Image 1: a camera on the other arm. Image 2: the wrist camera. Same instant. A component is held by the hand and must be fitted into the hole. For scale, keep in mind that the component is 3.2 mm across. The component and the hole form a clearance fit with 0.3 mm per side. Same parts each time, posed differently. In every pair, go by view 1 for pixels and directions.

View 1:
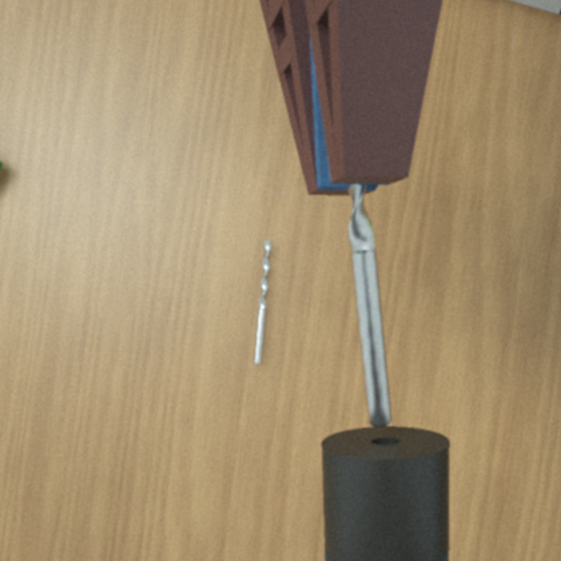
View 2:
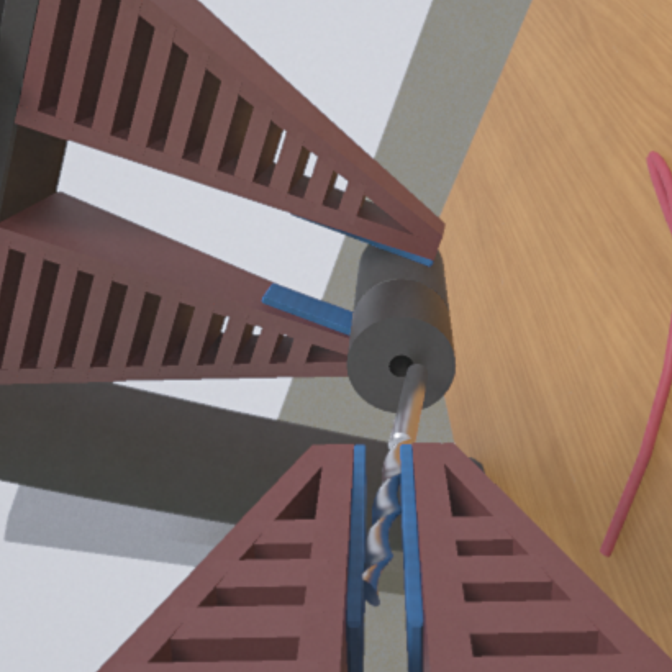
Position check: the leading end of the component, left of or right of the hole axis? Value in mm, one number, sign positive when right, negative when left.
-0.6
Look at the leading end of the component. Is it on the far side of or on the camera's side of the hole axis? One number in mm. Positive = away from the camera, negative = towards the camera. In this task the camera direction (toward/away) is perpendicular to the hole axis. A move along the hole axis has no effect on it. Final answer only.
2.3
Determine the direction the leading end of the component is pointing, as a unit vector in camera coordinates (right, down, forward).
[0.09, 0.94, 0.32]

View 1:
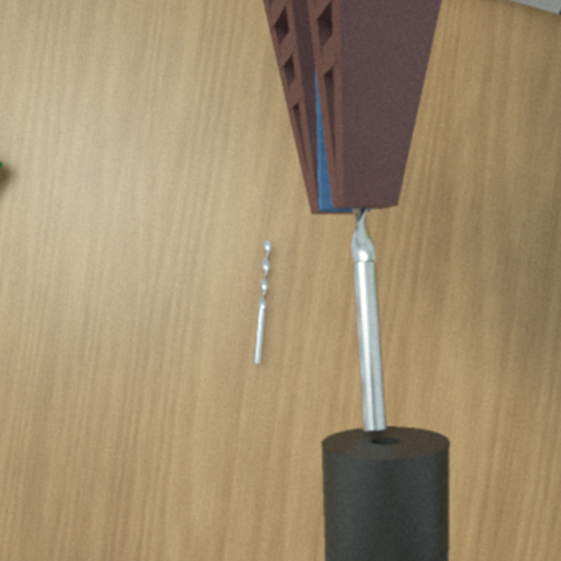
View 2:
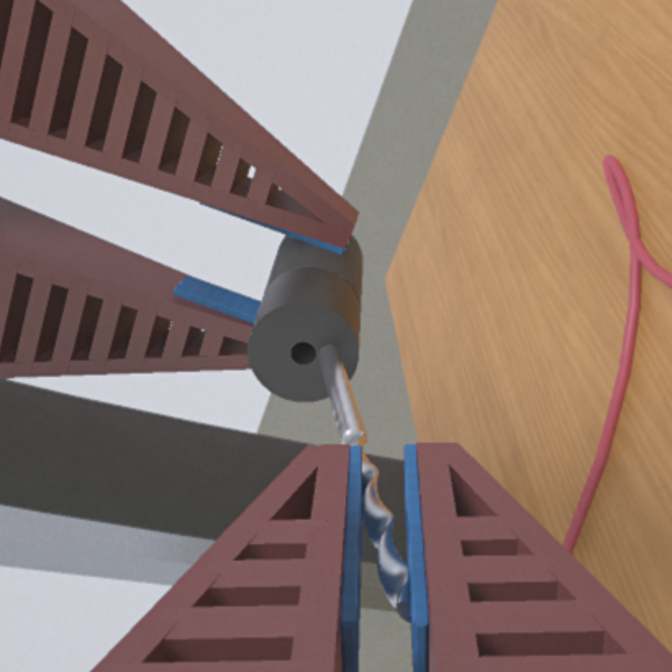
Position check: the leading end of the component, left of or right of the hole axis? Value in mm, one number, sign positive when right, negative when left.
-1.4
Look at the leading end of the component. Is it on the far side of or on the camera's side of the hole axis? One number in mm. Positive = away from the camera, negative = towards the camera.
3.4
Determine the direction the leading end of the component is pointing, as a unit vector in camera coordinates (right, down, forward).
[0.06, 1.00, 0.00]

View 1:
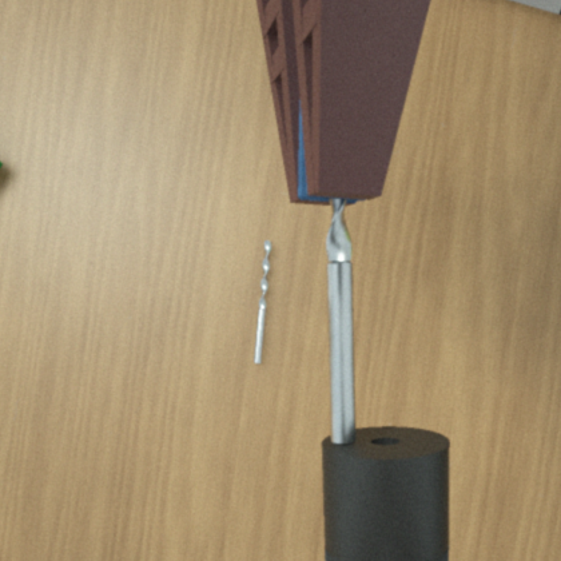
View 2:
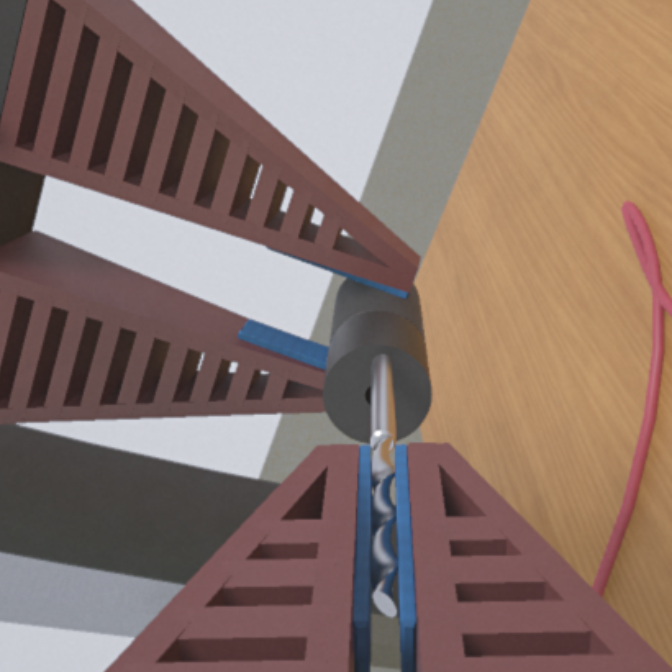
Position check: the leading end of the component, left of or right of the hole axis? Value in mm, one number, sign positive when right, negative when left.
-5.3
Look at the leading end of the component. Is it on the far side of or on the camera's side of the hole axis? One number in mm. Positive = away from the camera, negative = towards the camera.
-0.8
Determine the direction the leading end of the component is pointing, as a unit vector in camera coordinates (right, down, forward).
[0.01, 0.98, 0.19]

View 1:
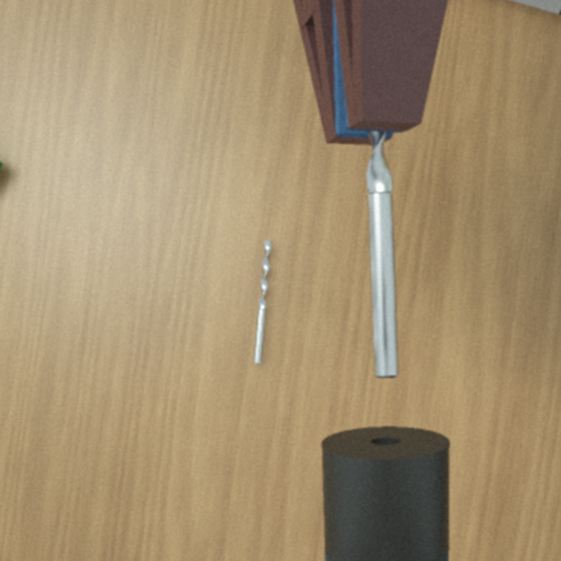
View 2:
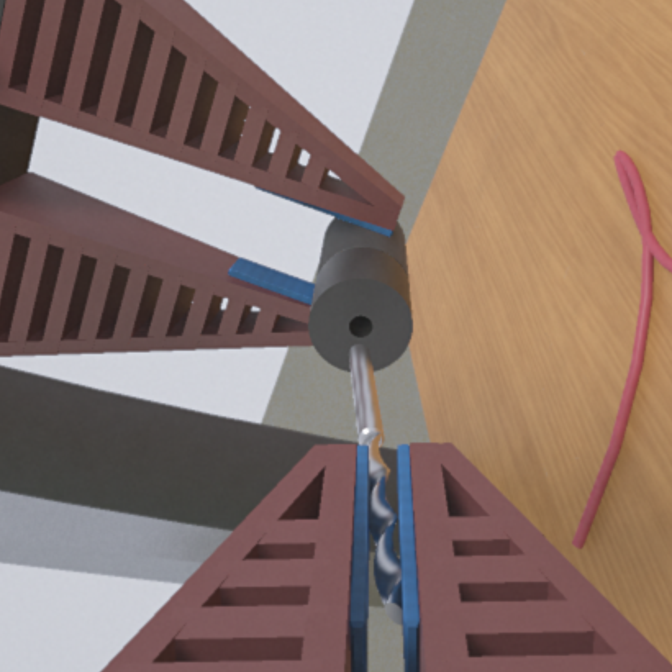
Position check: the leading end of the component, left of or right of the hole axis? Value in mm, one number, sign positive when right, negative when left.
0.2
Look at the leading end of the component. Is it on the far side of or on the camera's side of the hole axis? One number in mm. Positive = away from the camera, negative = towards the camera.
0.0
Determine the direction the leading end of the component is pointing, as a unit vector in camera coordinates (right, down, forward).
[0.04, 0.99, 0.10]
